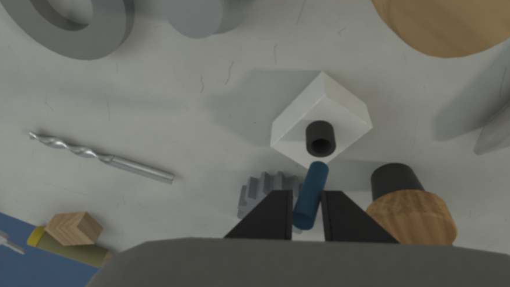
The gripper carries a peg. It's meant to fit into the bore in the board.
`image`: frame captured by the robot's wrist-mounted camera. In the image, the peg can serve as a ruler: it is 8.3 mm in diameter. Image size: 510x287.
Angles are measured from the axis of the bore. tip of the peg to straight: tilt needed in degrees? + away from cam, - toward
-10°
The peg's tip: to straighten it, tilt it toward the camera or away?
Toward, by 10°.
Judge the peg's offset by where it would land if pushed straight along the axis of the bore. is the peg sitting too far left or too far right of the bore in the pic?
too far left
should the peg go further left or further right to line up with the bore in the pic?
further right
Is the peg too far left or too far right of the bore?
left
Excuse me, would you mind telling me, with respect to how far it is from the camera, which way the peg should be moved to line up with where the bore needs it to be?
Nearer the camera
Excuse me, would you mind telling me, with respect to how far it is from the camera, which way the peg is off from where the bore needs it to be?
Too far from the camera
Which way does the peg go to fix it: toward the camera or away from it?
Toward the camera, 1.2 mm.
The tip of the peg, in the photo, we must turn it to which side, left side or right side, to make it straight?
left
